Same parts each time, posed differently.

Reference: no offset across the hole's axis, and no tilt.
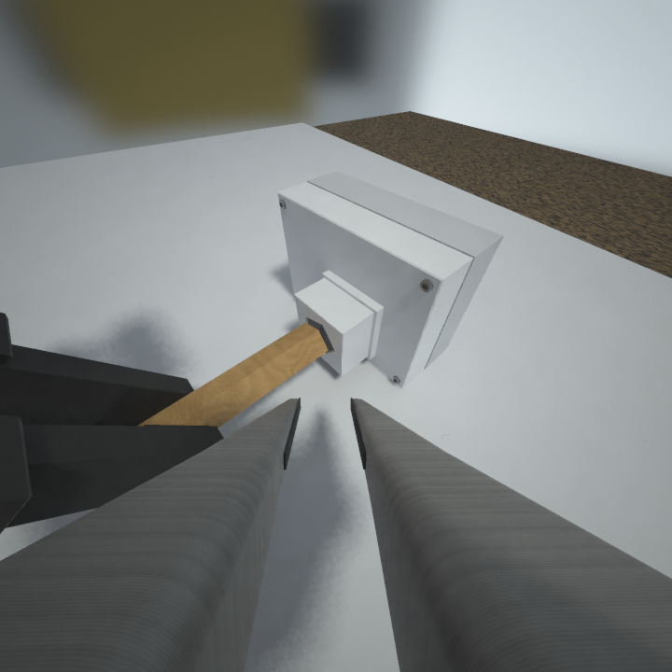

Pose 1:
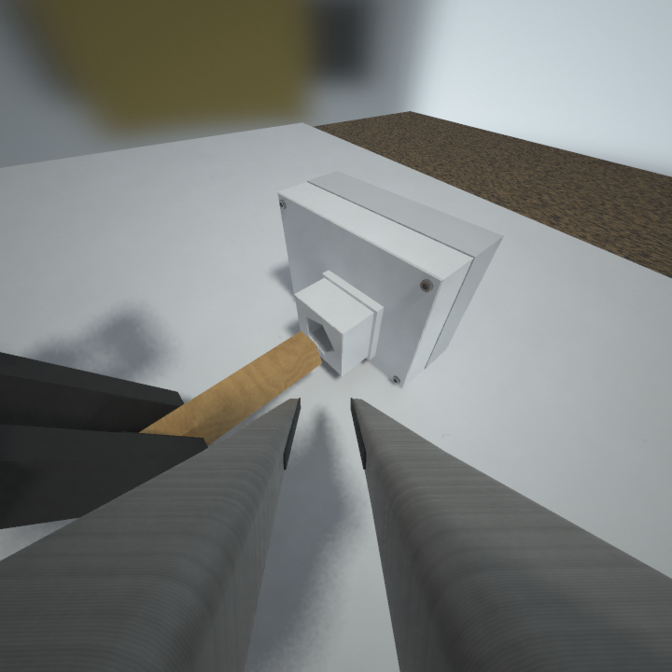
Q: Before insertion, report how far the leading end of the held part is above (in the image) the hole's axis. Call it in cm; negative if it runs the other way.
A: -0.25
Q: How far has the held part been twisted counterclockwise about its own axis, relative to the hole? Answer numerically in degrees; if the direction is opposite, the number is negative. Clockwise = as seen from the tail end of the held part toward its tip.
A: -18
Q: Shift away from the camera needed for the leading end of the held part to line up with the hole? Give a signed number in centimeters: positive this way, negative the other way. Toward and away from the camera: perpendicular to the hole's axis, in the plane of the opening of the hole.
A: 0.16
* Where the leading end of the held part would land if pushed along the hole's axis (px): [321, 339]

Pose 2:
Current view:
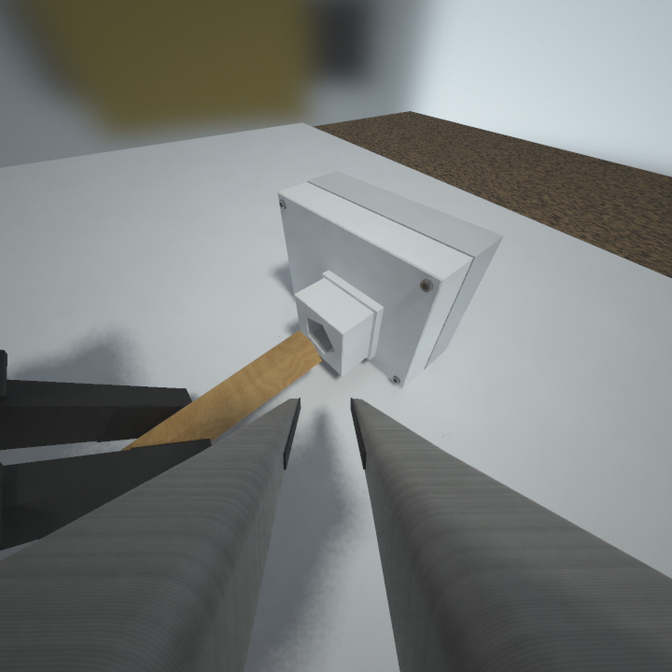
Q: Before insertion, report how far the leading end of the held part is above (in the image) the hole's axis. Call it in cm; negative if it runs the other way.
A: -0.20
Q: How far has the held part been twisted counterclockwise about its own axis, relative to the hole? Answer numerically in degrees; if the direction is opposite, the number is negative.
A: -7
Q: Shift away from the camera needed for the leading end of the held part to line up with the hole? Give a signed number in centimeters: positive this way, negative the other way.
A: 0.14
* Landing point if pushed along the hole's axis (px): [321, 339]

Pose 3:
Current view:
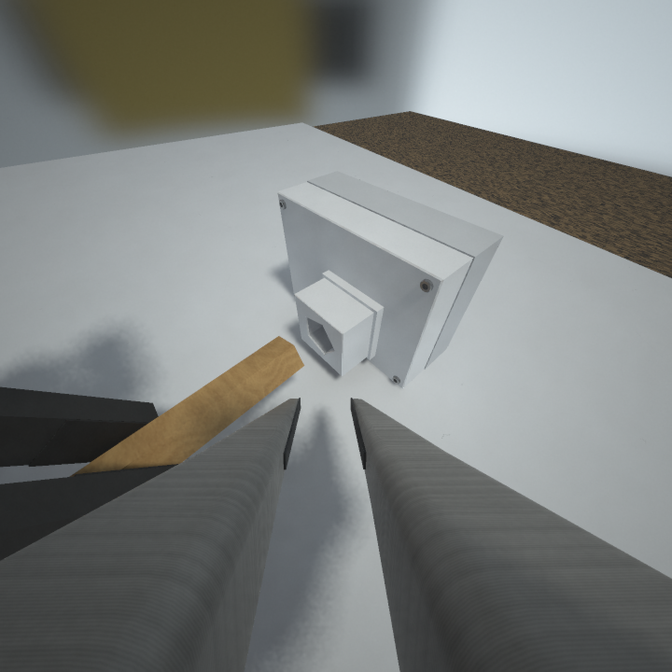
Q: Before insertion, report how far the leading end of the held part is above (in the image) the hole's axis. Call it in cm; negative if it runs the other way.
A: 0.12
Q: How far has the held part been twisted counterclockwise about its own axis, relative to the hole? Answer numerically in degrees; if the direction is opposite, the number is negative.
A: -5
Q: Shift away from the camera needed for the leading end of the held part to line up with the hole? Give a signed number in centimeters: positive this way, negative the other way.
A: 0.17
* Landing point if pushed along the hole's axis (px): [318, 334]

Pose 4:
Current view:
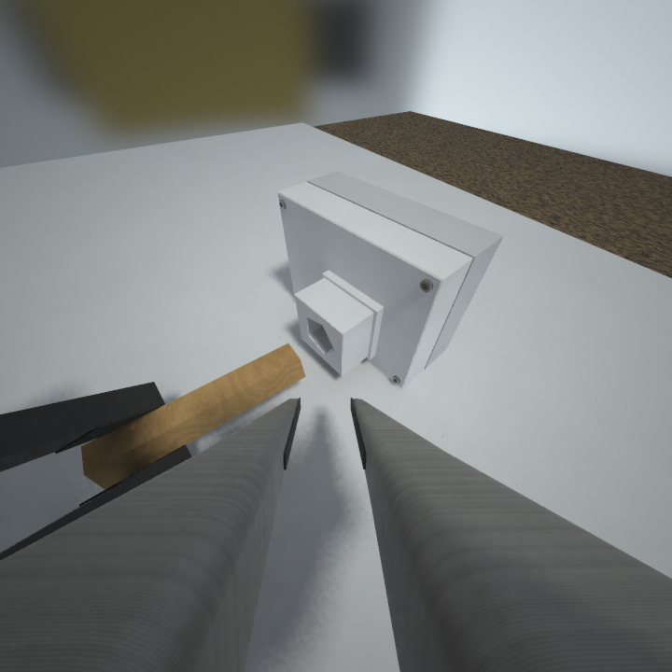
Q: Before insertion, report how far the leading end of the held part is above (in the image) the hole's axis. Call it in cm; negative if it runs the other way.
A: -0.39
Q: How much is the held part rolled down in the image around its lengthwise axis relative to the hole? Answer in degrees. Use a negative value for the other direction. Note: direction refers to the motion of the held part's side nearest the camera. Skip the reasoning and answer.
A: 20
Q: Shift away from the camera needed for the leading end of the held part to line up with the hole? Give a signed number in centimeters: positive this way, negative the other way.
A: -0.59
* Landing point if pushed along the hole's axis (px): [319, 344]
